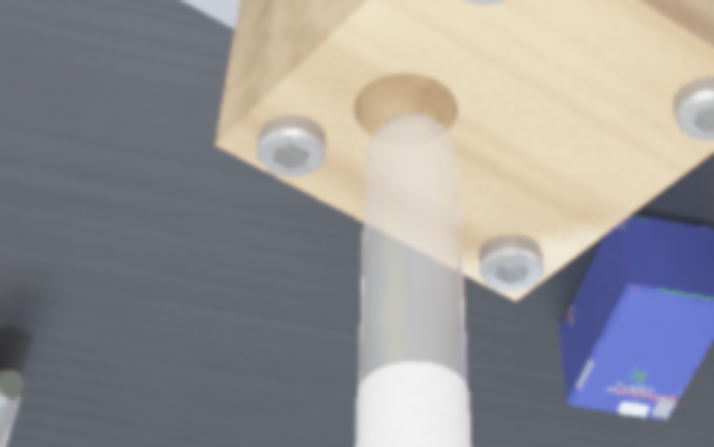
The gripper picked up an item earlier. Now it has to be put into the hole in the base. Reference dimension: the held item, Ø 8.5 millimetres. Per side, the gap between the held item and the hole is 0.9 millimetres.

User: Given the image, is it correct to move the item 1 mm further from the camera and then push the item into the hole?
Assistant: Yes. It's already straight, so go ahead.
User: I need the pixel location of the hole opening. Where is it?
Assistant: [405, 109]
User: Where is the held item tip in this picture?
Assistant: [411, 124]
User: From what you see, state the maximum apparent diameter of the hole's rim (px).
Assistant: 104 px
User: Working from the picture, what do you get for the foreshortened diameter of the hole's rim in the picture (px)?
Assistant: 73 px
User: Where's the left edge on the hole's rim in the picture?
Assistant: [353, 109]
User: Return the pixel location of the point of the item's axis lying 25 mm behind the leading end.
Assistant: [413, 395]
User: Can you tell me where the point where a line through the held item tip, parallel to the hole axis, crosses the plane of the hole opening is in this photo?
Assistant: [411, 105]
